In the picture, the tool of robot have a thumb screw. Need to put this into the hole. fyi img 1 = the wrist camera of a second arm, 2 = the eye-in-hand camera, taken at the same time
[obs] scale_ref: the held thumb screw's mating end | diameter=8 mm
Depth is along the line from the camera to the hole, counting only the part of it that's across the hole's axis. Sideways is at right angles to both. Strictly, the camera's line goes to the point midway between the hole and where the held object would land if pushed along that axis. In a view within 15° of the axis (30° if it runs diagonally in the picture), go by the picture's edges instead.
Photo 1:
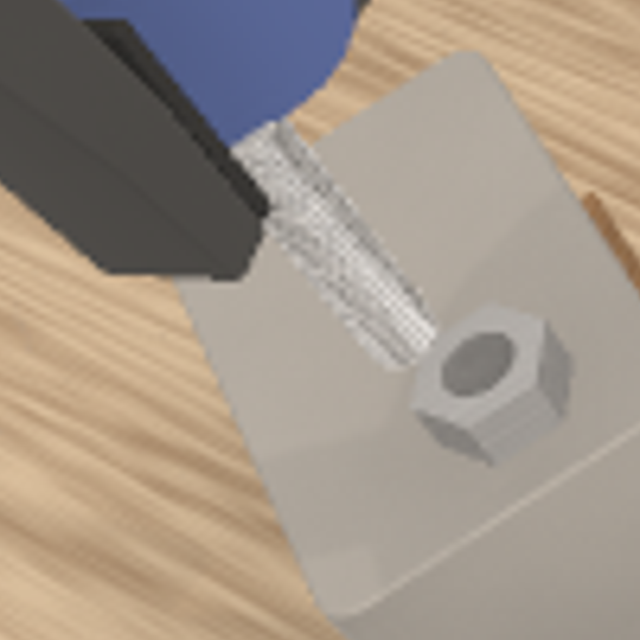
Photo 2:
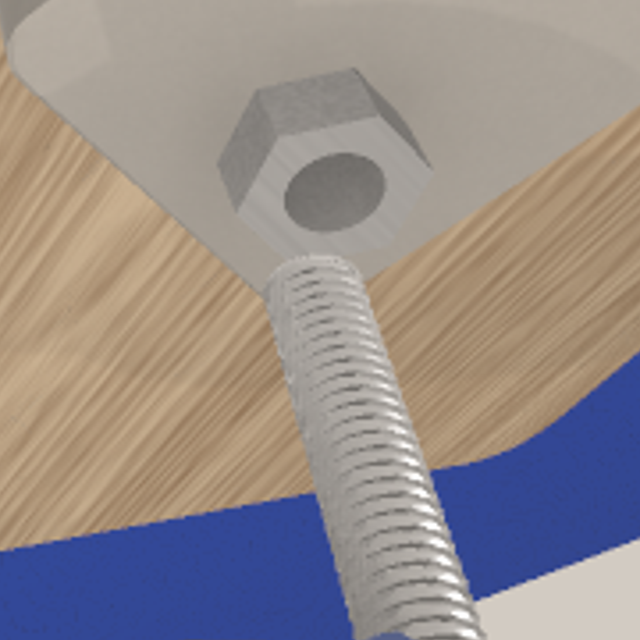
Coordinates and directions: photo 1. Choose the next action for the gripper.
Swing the thumb screw's back end 4.8° away from the camera, pivoting on its leading end. Move the thumb screw 4.4 mm right and 3.3 mm away from the camera. Then push it straight in.
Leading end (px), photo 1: [405, 338]
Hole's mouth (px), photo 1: [478, 364]
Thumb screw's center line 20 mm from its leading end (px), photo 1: [312, 220]
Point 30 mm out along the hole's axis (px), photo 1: [338, 177]
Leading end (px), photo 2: [311, 286]
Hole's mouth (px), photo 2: [334, 193]
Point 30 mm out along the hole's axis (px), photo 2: [466, 470]
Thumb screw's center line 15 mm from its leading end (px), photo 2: [359, 441]
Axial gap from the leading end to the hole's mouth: 11.6 mm
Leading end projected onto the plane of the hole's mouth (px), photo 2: [272, 192]
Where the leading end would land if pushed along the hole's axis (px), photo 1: [457, 406]
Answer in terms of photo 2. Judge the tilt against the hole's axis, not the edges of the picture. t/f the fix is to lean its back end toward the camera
true
